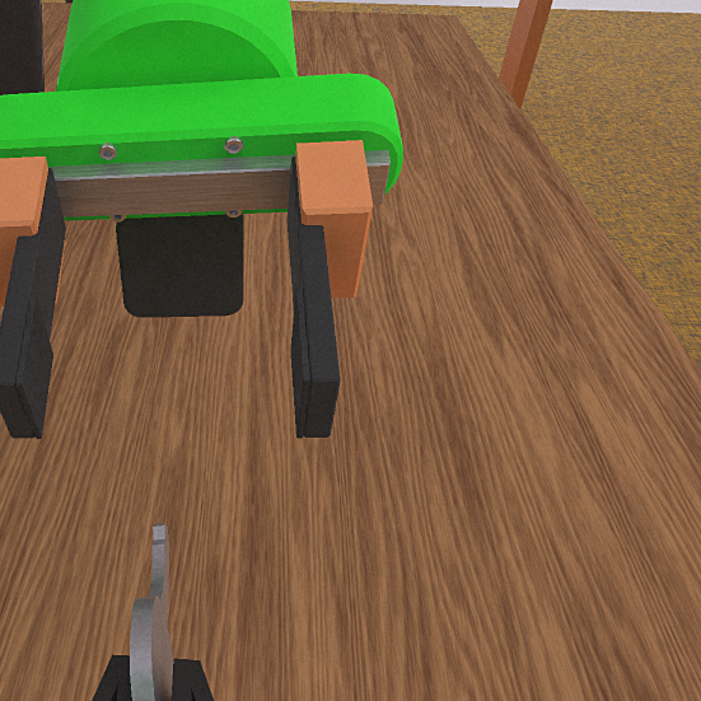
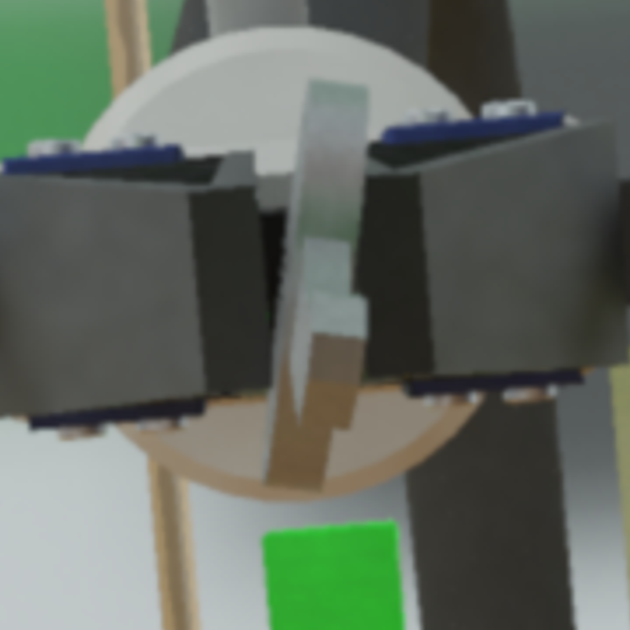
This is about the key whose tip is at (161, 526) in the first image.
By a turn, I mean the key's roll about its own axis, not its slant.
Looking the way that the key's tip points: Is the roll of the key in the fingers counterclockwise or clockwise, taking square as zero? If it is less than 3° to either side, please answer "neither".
Counterclockwise
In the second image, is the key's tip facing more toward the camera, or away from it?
Toward
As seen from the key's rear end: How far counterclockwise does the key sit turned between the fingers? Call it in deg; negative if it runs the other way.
12
